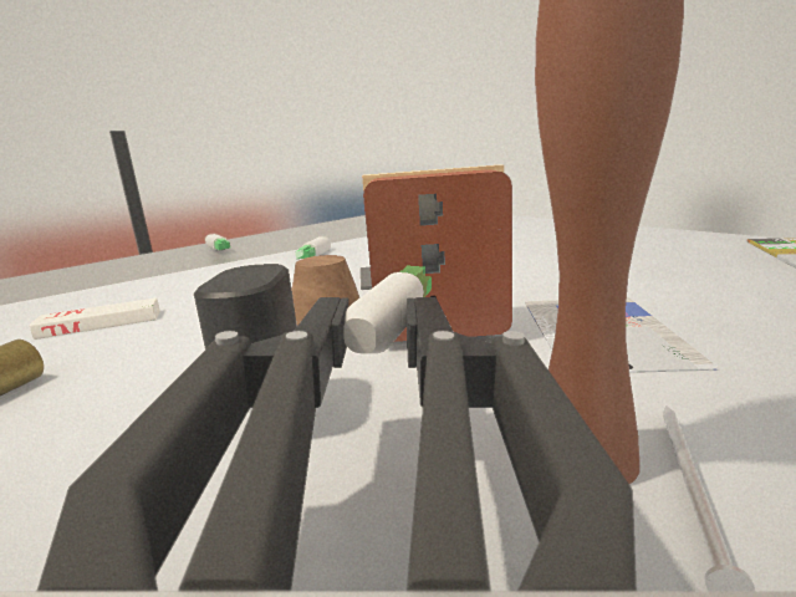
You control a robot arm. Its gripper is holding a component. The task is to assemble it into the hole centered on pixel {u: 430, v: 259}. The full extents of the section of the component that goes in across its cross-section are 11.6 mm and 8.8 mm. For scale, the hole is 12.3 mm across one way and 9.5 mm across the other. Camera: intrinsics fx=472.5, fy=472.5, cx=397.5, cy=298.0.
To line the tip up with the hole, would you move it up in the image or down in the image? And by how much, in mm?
up, 2.5 mm
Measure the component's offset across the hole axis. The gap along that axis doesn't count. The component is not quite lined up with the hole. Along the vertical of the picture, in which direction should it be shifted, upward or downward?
Upward
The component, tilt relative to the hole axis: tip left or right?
right
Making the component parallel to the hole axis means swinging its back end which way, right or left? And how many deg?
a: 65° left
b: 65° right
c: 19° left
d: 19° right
d
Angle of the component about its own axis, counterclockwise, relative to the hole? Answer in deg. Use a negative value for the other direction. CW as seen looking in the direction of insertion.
-4
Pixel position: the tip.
(416, 281)
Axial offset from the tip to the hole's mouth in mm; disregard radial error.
Can't tell exactly from nearly end-on: about 20 to 40 mm. A look from the side would settle it.
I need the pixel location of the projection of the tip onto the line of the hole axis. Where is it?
(435, 275)
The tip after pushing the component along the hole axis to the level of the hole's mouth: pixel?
(414, 264)
